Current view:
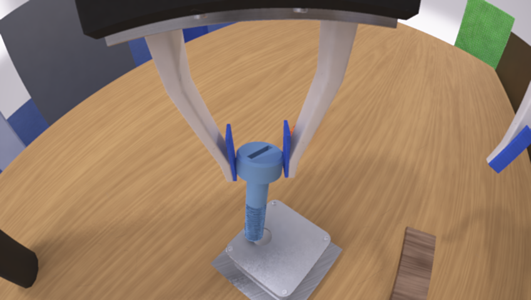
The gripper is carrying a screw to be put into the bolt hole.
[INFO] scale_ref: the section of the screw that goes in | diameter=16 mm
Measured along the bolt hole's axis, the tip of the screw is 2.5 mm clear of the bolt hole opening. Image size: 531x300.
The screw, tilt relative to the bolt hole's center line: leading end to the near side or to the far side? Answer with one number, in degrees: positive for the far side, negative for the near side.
-17
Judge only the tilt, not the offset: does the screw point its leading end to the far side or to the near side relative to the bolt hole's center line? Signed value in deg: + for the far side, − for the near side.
-17
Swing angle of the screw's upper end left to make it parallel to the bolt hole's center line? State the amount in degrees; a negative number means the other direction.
9
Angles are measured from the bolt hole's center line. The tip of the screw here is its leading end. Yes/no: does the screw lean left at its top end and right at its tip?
no
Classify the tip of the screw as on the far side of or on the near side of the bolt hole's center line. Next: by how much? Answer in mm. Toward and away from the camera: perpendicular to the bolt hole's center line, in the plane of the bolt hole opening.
far side, 1.7 mm
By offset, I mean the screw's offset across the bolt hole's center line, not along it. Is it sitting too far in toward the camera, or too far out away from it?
Too far out away from it
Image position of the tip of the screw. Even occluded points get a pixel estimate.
(253, 234)
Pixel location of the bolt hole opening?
(262, 236)
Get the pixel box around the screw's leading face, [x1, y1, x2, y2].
[245, 228, 262, 241]
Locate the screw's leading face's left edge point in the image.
(245, 235)
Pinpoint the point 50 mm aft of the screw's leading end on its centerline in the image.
(257, 190)
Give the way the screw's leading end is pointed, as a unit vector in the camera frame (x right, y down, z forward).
[-0.08, 0.86, 0.50]
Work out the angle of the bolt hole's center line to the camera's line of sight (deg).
20°
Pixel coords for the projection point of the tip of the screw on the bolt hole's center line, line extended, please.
(261, 235)
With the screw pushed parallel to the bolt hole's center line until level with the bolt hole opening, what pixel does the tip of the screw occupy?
(253, 235)
